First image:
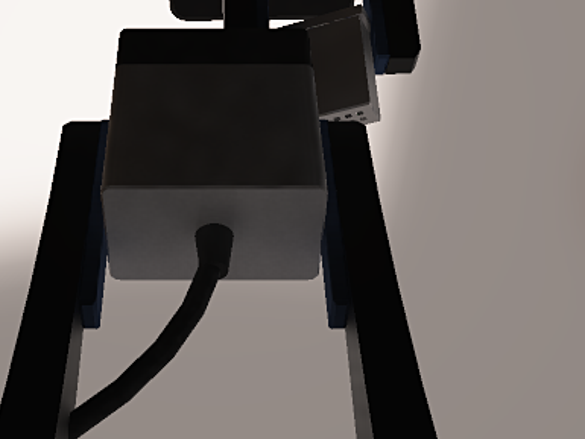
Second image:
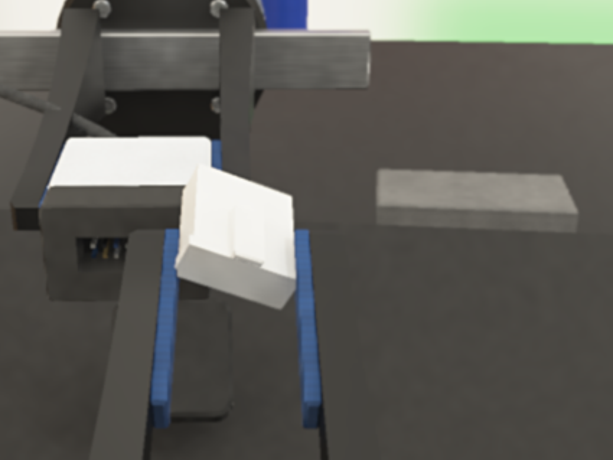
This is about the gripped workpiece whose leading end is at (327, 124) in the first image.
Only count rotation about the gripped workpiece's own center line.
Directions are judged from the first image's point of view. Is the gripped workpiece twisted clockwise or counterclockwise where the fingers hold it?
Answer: Counterclockwise
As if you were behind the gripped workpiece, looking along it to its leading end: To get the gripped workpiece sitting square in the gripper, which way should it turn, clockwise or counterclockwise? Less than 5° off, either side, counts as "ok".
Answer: Counterclockwise
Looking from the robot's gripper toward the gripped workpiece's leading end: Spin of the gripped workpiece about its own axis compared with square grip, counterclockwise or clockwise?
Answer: Clockwise
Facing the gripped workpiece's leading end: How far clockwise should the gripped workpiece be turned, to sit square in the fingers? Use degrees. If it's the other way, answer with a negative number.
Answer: 24
